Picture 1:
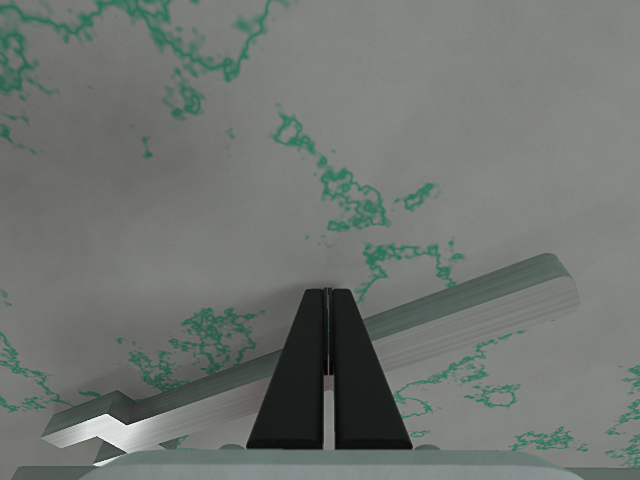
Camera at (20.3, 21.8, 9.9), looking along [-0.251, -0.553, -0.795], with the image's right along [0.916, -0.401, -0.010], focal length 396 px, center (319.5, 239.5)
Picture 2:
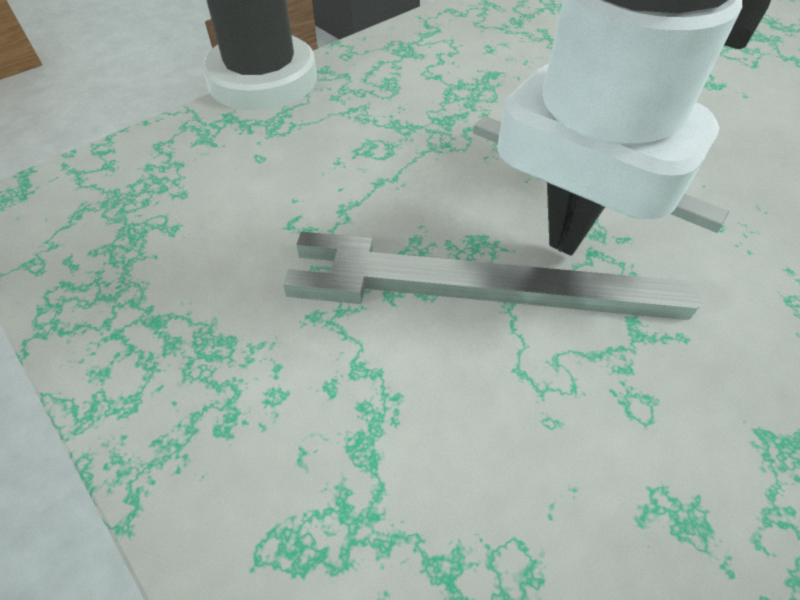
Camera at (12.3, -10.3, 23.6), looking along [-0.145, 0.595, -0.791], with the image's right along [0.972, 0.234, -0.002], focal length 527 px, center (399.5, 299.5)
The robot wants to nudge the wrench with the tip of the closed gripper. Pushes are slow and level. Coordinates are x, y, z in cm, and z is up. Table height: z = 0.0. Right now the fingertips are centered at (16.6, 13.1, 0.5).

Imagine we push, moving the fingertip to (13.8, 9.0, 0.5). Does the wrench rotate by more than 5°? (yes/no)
yes

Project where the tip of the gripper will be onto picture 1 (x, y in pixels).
(303, 379)

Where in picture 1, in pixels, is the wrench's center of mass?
(251, 387)

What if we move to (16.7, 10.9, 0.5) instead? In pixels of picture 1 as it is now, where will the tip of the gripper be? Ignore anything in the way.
(352, 333)

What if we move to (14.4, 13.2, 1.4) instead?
(263, 330)
